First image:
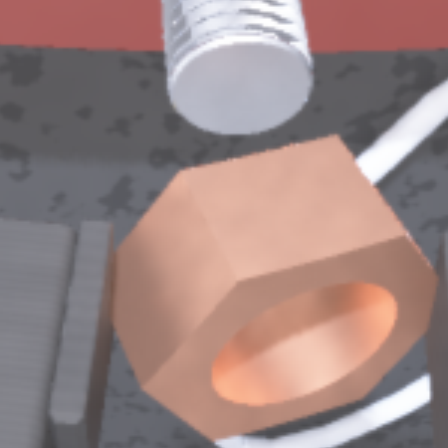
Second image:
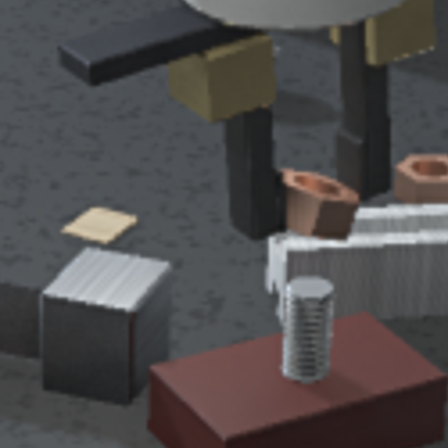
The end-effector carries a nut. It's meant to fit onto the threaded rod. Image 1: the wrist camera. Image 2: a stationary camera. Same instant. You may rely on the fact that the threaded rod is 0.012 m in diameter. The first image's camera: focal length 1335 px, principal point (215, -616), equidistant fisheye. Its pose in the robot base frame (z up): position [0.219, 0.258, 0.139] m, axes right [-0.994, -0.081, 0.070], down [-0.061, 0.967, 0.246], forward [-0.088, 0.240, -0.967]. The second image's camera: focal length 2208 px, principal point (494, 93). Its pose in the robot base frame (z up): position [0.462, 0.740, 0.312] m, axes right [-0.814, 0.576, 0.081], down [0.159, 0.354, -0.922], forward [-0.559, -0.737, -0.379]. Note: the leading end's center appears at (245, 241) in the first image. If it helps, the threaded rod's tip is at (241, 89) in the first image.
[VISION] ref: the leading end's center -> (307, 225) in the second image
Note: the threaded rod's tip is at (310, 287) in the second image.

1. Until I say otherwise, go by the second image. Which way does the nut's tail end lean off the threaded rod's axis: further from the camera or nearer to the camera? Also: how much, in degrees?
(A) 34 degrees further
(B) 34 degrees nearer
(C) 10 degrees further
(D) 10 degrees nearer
C

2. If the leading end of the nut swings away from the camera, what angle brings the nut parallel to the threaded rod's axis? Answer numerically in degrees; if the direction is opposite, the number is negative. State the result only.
10

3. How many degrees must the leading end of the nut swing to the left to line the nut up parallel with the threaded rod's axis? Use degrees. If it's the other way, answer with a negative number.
-14
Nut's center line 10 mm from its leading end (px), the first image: (304, 344)
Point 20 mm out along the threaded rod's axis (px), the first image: (267, 281)
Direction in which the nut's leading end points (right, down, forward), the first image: [-0.36, -0.23, 0.90]
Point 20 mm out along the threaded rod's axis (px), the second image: (314, 213)
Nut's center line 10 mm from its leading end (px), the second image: (319, 186)
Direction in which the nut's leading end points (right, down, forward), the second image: [-0.31, 0.93, 0.18]
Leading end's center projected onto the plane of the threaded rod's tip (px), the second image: (304, 287)
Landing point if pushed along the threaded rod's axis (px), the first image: (226, 83)

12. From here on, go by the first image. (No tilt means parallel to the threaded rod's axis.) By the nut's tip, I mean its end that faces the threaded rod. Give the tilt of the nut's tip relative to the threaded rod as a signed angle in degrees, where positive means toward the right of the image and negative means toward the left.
-17°

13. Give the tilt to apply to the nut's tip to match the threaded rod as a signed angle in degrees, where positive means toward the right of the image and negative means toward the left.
+17°
